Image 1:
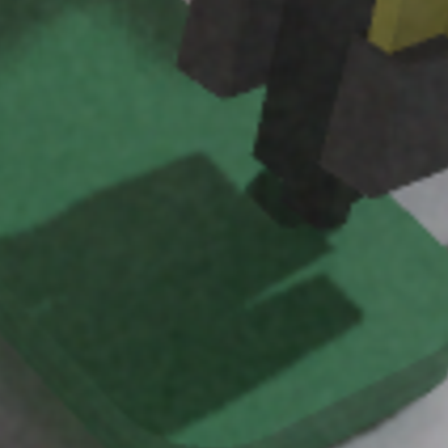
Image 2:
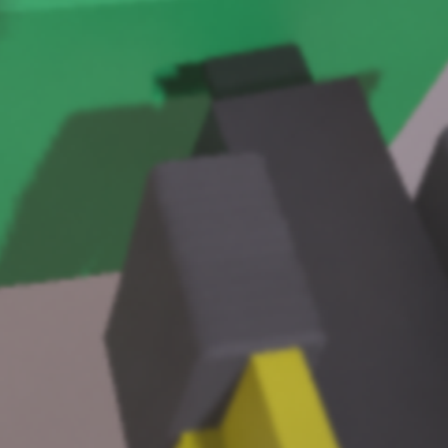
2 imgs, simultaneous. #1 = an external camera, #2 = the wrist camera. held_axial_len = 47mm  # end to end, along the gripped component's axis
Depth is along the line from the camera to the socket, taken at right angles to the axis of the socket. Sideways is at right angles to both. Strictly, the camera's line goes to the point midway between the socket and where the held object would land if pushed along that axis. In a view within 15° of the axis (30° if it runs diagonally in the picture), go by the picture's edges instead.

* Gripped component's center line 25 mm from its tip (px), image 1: (348, 41)
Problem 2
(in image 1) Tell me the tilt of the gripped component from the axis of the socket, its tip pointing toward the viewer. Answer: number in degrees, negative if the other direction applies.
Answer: 2
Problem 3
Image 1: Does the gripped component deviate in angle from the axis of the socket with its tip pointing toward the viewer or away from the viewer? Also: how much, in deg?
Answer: Toward, 2 degrees
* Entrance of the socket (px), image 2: (202, 78)
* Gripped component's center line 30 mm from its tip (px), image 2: (371, 391)
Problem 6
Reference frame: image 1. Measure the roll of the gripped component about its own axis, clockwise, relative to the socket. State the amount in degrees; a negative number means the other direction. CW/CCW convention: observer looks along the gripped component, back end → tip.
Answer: -6
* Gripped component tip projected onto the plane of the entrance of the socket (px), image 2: (244, 60)
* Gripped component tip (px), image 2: (246, 63)
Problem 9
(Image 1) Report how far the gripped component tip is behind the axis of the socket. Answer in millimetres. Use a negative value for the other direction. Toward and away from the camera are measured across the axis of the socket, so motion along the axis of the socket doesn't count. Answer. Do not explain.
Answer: -0.7
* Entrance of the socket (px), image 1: (279, 199)
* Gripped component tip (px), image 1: (310, 209)
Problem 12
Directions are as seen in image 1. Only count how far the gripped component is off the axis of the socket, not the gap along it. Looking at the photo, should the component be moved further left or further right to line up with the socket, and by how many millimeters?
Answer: Further left, 3.5 mm
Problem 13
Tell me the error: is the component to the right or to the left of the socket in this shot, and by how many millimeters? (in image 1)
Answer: To the right, 3.5 millimeters
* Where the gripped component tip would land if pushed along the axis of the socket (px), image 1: (309, 211)
